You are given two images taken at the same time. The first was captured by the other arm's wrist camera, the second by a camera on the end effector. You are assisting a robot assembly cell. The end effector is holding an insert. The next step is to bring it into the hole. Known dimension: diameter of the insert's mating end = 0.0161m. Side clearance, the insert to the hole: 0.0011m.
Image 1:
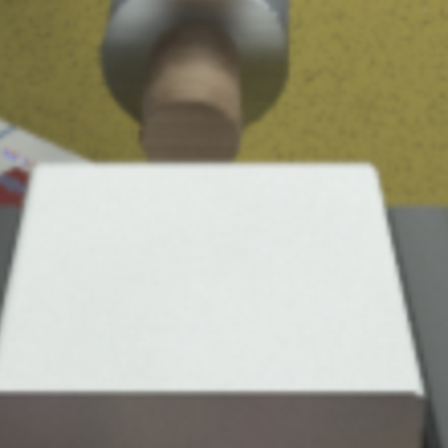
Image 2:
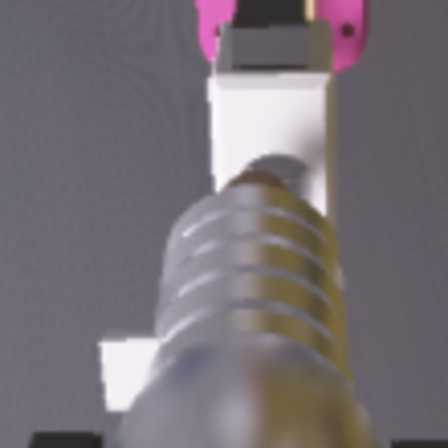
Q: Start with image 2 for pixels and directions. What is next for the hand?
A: Move the insert 4.4 mm right and 4.6 mm to the far side. Then slide it straight in.
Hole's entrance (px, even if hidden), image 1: (222, 228)
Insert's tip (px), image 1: (189, 141)
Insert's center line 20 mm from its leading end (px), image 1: (194, 63)
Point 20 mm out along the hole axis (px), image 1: (220, 133)
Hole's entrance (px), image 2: (276, 190)
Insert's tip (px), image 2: (255, 202)
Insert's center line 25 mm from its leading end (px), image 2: (253, 275)
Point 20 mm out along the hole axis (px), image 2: (274, 239)
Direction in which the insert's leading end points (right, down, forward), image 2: [-0.01, -0.36, 0.93]
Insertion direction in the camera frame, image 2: [0.01, -0.34, 0.94]
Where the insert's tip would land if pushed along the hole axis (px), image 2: (257, 170)
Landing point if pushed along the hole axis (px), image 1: (188, 206)
